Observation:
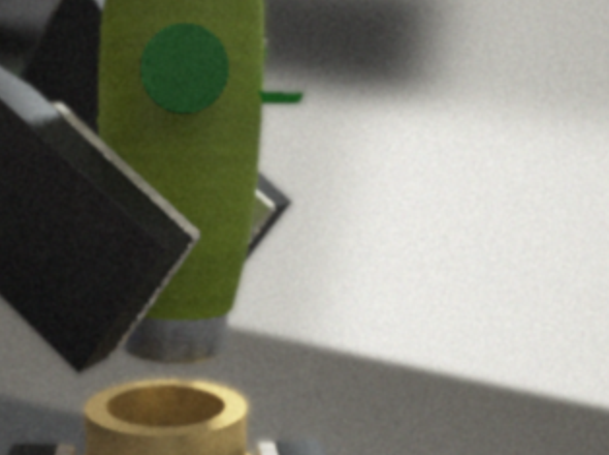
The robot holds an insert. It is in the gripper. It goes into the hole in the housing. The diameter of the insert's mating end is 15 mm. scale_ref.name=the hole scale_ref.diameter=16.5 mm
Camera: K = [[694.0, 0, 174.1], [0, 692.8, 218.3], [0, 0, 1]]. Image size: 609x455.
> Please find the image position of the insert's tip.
(174, 347)
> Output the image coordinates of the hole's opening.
(165, 404)
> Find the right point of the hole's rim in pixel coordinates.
(225, 403)
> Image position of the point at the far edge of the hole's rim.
(165, 385)
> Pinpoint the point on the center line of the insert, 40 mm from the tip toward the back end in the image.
(181, 55)
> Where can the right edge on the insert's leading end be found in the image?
(225, 348)
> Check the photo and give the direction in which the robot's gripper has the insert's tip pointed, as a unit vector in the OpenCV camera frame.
[-0.03, 0.99, 0.12]
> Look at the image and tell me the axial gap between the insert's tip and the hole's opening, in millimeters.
7.5 mm
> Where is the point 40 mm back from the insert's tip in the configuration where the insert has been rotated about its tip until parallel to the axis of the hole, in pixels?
(172, 57)
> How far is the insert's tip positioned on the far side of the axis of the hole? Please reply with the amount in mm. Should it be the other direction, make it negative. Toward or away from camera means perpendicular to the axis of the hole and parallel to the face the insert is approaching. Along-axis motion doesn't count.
1.9
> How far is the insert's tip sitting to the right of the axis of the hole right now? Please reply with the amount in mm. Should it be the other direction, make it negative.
1.3
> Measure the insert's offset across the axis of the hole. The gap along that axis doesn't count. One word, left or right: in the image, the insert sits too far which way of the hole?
right
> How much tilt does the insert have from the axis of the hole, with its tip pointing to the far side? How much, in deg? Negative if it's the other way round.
3
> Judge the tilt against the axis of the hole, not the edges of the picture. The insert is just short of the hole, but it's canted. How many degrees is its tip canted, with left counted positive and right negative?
+2°
